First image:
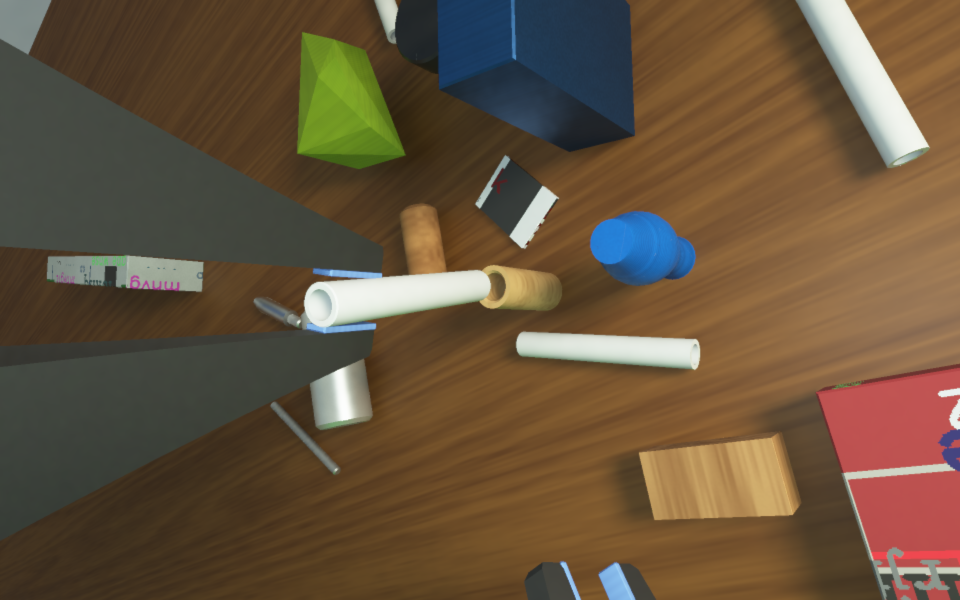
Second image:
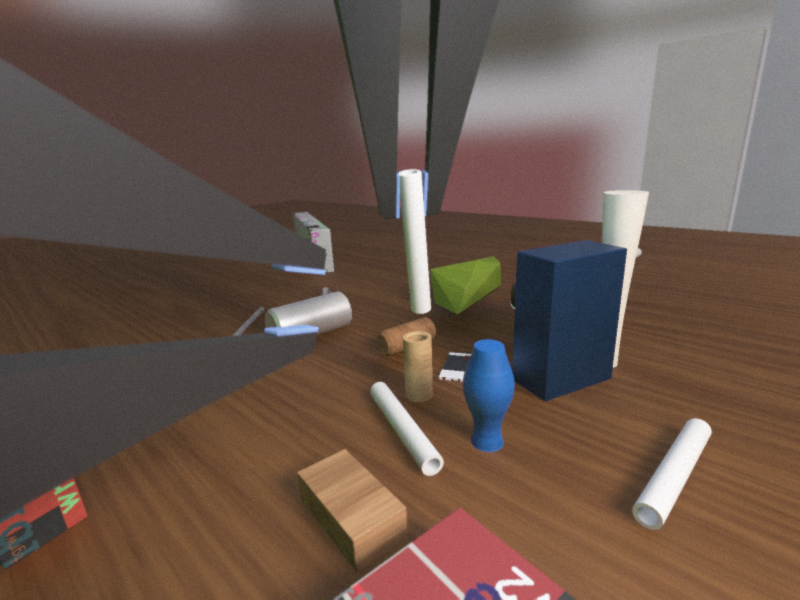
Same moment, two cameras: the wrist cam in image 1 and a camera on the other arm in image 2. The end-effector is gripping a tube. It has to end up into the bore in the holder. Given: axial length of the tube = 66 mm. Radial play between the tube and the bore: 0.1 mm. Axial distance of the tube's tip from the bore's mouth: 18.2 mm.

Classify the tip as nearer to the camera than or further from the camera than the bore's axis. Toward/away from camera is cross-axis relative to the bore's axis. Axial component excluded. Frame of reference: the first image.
nearer
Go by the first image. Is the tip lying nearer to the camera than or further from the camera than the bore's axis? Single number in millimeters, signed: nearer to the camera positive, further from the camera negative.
7.9
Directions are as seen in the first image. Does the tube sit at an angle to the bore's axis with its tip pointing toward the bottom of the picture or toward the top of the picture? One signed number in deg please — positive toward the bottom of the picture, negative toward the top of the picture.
-6
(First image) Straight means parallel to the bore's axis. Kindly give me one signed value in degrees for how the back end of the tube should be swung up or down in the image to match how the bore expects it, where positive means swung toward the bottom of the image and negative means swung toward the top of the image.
-6°
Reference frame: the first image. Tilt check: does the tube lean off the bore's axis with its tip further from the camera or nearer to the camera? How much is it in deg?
further, 10 deg
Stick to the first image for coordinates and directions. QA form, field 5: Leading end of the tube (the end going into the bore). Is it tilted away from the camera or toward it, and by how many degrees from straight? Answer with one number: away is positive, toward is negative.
10°
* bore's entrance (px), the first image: (492, 286)
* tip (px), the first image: (476, 285)
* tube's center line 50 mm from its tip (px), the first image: (369, 298)
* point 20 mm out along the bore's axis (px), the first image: (453, 283)
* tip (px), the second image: (421, 308)
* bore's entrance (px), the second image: (417, 336)
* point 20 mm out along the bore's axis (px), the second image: (415, 300)
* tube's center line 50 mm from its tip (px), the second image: (412, 208)
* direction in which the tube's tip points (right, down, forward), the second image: [0.10, 0.86, 0.50]
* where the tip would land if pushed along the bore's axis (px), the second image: (422, 342)
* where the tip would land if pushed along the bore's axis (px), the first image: (511, 288)
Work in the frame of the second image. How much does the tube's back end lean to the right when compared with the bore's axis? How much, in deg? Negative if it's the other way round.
-3
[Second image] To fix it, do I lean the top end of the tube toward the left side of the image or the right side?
Right side
